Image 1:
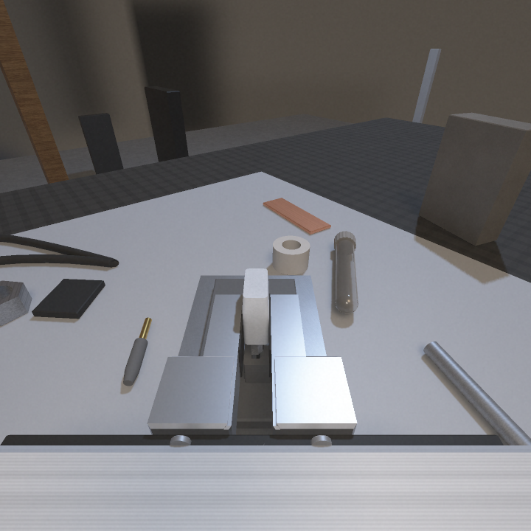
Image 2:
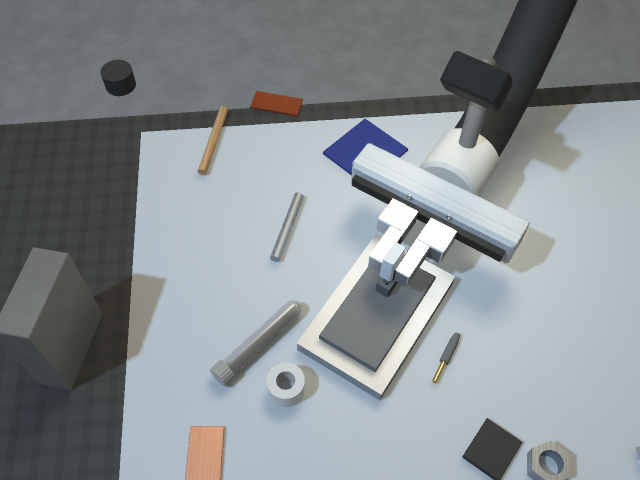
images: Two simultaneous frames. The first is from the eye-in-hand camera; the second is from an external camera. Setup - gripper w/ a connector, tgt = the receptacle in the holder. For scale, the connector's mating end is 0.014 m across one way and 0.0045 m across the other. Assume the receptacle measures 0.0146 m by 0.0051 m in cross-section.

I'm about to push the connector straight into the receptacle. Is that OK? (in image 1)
Yes. It's lined up and straight, so push it straight in.
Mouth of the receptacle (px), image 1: (257,345)
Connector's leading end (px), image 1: (257,342)
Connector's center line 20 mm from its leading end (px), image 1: (256,307)
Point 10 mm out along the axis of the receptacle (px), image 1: (257,328)
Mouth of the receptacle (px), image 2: (389,276)
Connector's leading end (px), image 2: (389,275)
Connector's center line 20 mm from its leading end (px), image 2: (392,261)
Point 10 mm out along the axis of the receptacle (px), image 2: (390,270)
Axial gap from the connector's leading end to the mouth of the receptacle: 1.9 mm
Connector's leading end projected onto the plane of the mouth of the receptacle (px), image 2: (389,276)
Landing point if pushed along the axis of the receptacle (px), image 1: (257,345)
